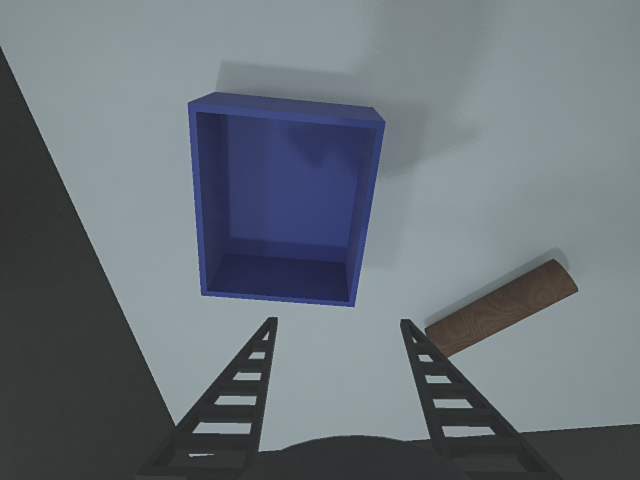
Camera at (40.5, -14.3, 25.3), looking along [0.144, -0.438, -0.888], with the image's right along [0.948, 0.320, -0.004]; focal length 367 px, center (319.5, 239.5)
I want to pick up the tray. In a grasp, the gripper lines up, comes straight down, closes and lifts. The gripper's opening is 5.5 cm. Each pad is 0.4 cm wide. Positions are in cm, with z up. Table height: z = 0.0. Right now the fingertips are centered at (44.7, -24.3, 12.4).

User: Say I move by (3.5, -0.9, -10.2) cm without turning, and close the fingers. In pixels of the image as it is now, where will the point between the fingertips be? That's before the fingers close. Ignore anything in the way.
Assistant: (374, 250)

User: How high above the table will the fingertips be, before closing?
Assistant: 2.1 cm

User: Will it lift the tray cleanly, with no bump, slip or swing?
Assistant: Yes

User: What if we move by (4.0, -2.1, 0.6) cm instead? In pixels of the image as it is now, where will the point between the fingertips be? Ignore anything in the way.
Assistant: (403, 383)

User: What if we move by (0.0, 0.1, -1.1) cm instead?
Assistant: (339, 304)

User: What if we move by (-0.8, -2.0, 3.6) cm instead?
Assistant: (306, 415)

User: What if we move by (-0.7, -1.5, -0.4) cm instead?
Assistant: (312, 336)
